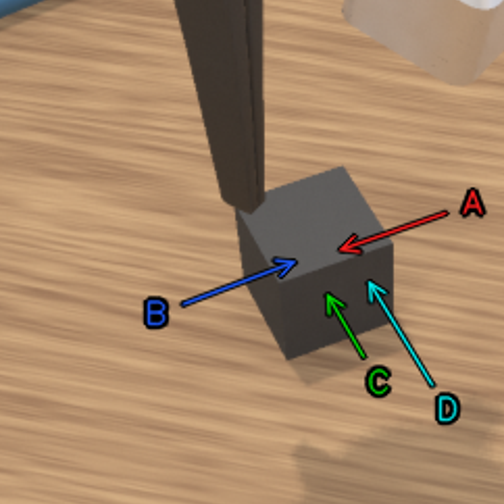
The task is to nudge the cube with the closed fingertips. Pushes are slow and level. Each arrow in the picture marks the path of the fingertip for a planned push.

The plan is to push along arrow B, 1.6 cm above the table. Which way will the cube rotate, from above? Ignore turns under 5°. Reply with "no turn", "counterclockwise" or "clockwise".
clockwise

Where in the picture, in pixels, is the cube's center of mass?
(315, 262)

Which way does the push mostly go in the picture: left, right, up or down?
right

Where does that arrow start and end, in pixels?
From (183, 304) to (293, 262)
